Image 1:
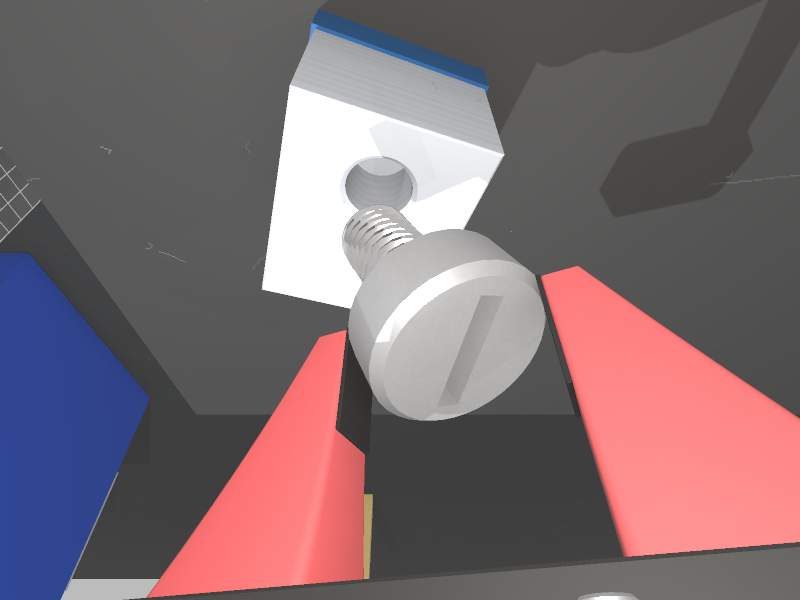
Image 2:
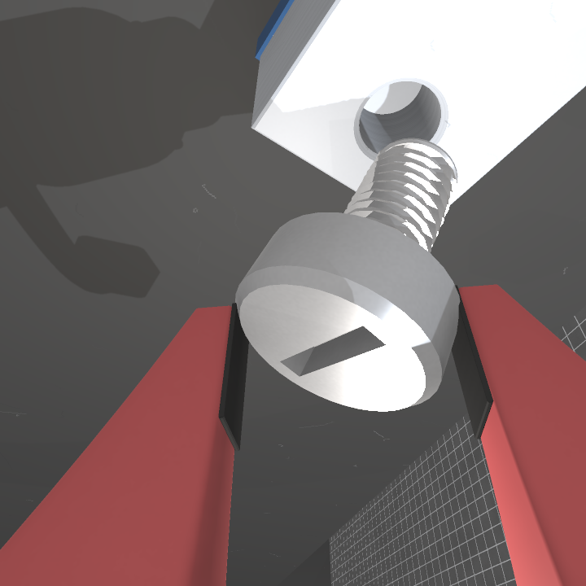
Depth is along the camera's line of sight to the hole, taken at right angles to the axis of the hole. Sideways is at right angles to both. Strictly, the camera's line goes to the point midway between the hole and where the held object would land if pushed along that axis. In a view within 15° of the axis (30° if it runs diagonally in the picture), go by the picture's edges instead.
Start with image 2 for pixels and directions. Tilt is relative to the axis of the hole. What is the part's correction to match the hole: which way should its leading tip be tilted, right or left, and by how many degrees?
Left, 25 degrees
